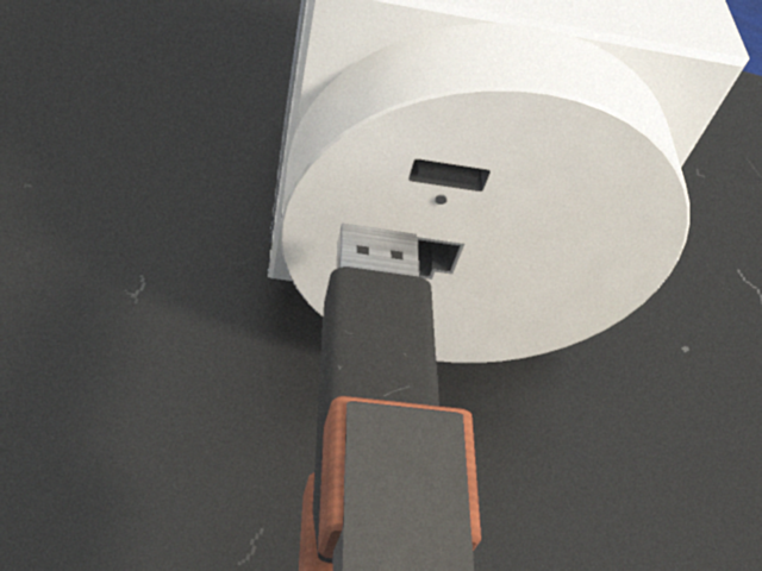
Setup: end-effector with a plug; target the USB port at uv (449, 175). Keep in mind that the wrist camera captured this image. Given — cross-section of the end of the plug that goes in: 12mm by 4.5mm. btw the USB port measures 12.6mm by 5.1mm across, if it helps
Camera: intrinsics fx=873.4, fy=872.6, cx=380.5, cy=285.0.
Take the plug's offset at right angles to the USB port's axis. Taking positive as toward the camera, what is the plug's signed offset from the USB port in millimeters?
-4.4 mm
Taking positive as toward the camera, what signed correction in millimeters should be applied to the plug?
+4.4 mm
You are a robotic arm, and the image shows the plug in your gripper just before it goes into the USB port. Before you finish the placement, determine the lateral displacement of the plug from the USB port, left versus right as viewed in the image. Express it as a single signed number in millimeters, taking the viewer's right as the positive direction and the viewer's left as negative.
-11.6 mm
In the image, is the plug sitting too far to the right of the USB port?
No
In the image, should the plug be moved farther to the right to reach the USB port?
Yes
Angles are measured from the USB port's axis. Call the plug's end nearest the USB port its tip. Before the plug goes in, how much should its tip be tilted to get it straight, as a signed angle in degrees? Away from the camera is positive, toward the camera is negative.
-5°
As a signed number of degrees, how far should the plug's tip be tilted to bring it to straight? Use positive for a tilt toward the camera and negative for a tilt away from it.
+5°
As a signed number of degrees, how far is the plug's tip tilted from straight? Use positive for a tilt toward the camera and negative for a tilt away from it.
-5°
